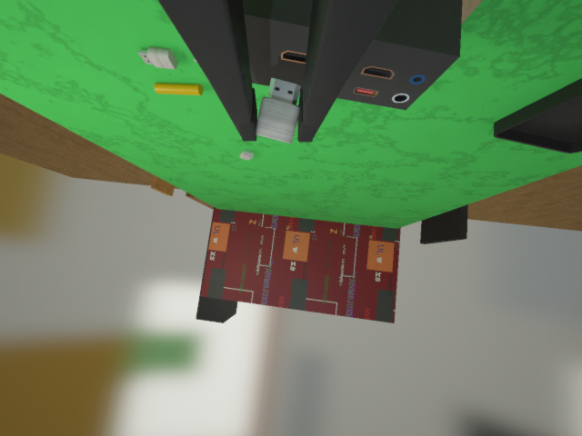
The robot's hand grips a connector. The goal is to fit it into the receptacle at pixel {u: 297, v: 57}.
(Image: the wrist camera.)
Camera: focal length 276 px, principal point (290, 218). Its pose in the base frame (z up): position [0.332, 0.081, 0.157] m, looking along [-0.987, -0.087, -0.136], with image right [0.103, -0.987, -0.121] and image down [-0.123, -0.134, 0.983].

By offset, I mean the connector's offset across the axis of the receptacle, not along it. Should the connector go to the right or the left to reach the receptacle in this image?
The right
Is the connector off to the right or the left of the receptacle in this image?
The left
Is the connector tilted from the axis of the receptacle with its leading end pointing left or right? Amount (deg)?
6 degrees right
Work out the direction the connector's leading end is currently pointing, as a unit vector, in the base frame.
[0.41, -0.09, -0.91]
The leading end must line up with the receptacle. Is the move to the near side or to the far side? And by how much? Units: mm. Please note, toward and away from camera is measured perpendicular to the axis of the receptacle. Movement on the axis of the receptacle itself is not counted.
6.9 mm to the far side
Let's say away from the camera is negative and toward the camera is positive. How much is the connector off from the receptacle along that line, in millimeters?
+6.9 mm
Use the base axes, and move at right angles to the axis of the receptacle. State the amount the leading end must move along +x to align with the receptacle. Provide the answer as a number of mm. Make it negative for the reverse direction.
-6.9
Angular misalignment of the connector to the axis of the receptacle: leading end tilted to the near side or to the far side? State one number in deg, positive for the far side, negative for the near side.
-24
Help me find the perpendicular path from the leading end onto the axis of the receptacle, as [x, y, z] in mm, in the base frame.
[-6.9, -4.0, 0.0]
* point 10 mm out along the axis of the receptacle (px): (295, 75)
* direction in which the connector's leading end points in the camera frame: [0.24, -0.93, -0.28]
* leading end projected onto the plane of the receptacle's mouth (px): (291, 45)
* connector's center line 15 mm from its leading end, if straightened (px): (282, 111)
